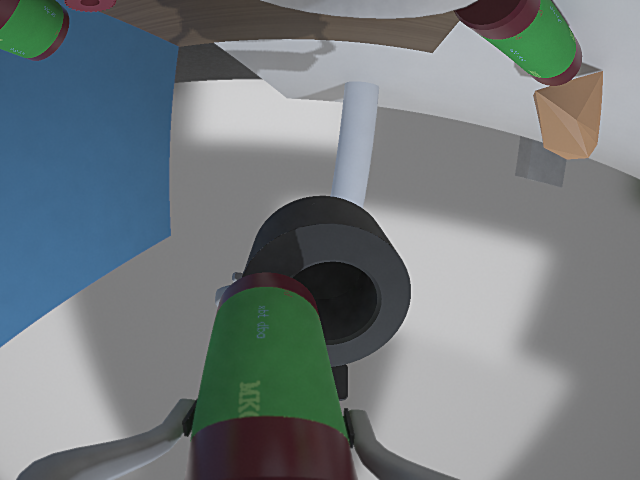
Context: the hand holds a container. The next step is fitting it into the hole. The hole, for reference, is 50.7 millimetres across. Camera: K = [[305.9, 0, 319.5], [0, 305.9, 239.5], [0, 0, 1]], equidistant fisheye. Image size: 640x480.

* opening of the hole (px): (330, 306)
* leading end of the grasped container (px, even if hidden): (267, 313)
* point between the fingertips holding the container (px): (270, 413)
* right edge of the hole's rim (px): (377, 305)
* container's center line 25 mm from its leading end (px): (267, 349)
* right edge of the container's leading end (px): (312, 311)
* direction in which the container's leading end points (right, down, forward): [-0.14, -0.39, 0.91]
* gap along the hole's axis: 1.17 cm
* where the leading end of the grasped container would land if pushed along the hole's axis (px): (269, 300)
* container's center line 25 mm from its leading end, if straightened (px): (262, 349)
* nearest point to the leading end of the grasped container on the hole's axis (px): (332, 320)
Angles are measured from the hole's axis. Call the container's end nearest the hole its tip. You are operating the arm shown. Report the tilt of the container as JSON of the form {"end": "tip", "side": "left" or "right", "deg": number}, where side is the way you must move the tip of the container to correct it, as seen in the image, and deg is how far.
{"end": "tip", "side": "right", "deg": 4.5}
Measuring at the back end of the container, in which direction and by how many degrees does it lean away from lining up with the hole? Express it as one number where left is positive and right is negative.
-4.5°
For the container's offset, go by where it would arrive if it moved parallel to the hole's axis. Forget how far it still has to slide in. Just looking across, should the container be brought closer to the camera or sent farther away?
farther away
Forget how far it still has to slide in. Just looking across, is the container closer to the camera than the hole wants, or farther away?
closer
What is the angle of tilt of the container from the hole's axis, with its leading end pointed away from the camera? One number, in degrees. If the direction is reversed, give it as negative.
-0.1
